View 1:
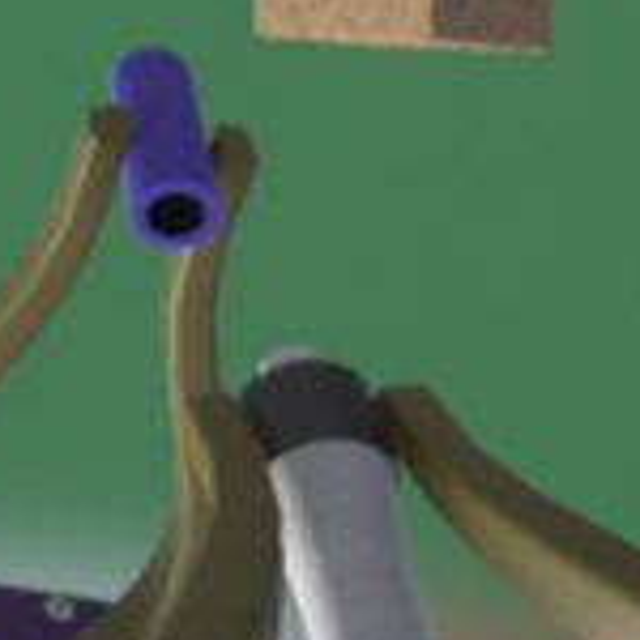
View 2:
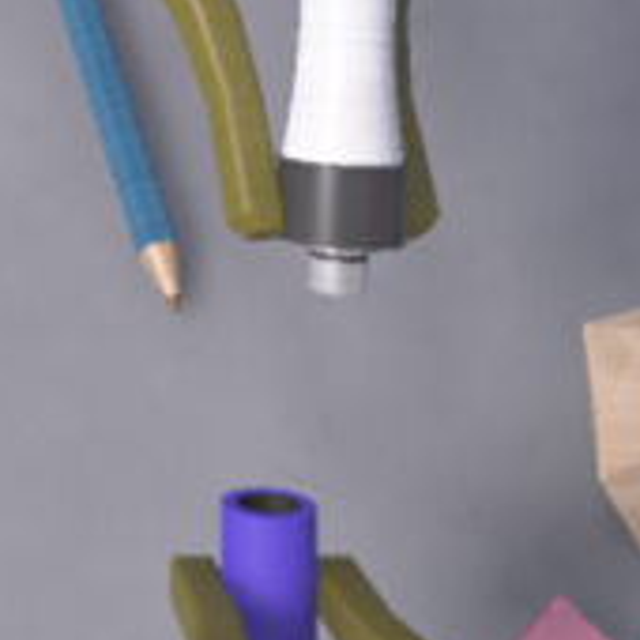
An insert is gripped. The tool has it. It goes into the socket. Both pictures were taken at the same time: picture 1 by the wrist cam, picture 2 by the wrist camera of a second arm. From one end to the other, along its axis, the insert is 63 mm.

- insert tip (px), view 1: (290, 365)
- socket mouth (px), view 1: (175, 215)
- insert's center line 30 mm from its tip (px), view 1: (358, 599)
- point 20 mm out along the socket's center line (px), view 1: (197, 333)
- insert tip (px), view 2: (337, 290)
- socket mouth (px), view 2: (269, 503)
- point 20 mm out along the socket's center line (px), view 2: (268, 342)
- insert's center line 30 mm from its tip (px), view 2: (345, 53)
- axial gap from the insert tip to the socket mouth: 25.8 mm
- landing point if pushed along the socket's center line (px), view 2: (338, 494)
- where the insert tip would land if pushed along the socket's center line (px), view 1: (253, 210)
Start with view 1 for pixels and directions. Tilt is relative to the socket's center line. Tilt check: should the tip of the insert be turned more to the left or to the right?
right
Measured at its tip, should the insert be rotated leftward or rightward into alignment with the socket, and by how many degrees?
Rightward, 2°
